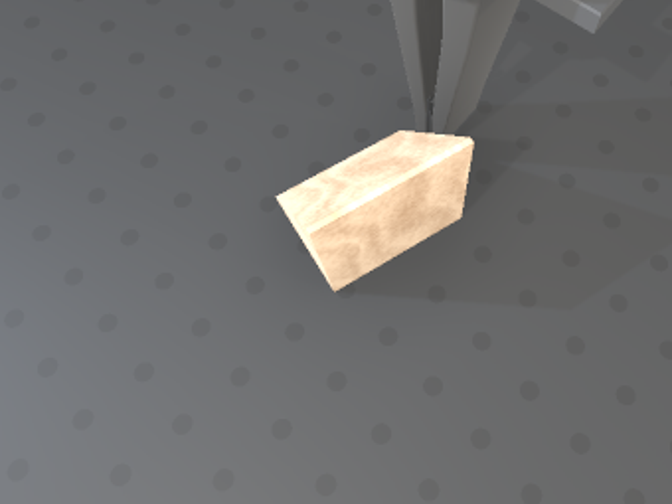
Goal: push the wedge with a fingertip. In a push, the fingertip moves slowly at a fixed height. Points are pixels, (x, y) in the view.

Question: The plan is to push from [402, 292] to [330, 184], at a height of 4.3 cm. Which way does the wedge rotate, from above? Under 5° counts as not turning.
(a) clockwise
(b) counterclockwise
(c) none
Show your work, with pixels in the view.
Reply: In the view, it goes mostly up.
The center of mass is at [374, 200]. Projected to the push's height, it's at [368, 159].
The push's line passes left of the center of mass.
Pushing up, left of the center of mass, turns it clockwise.
Answer: a
